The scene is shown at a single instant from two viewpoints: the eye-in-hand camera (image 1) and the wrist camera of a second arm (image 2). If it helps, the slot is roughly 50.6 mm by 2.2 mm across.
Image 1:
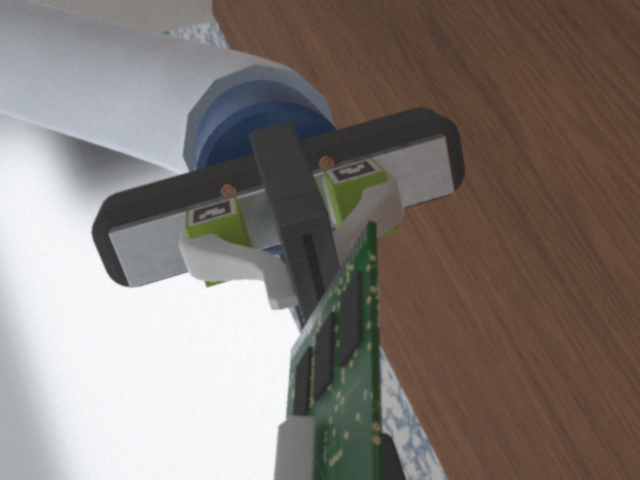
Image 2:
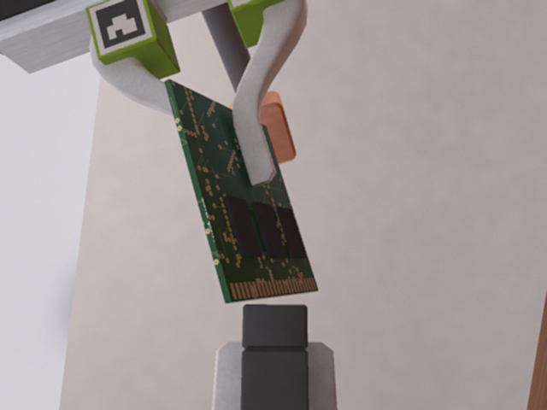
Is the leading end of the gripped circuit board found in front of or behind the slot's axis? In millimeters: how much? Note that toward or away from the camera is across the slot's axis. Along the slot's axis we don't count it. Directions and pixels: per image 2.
Behind, 13.7 mm
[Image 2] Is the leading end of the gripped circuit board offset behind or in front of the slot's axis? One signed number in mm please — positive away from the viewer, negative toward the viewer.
13.7
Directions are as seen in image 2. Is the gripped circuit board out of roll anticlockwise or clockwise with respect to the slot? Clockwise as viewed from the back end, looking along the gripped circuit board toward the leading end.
Clockwise
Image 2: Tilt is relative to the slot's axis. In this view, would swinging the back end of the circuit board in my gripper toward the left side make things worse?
Yes
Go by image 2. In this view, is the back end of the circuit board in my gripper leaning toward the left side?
Yes
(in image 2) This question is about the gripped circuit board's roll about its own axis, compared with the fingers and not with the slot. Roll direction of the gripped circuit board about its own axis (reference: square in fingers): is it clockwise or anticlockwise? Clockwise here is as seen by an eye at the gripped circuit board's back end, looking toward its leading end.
Clockwise
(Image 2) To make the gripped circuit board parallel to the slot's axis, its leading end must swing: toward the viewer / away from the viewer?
Toward
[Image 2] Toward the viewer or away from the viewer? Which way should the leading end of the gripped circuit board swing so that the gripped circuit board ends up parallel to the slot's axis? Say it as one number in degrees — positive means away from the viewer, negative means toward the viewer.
-3
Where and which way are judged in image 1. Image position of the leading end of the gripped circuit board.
(328, 293)
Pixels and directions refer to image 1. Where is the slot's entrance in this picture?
(324, 307)
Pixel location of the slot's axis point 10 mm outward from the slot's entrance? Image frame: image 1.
(335, 339)
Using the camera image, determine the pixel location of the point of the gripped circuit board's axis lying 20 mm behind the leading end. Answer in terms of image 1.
(325, 375)
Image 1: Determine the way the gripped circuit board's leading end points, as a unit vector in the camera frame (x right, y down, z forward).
[0.04, -0.76, 0.65]
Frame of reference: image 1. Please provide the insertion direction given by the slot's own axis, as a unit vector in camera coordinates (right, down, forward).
[-0.25, -0.67, 0.70]
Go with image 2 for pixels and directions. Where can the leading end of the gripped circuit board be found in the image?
(279, 296)
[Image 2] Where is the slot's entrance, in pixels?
(275, 321)
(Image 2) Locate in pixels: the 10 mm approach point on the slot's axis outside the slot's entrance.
(275, 277)
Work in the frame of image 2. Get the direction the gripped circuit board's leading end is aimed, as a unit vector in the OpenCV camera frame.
[0.29, 0.93, -0.24]
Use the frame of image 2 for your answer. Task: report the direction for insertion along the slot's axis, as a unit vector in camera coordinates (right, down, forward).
[-0.01, 0.95, -0.30]
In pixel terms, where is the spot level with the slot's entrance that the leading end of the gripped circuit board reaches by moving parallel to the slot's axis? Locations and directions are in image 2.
(279, 327)
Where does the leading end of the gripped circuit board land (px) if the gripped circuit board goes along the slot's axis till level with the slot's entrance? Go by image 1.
(319, 268)
